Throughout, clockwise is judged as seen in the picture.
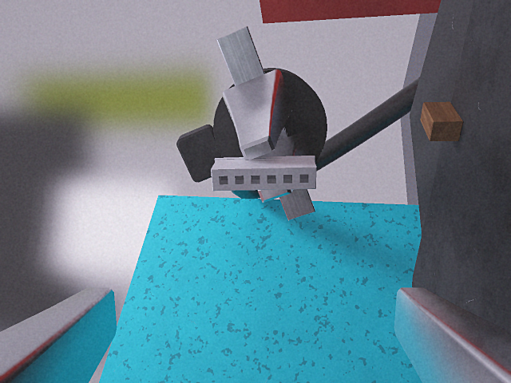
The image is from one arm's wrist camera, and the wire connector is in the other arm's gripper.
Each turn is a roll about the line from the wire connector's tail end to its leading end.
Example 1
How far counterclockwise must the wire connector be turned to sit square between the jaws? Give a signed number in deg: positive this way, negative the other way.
19.2
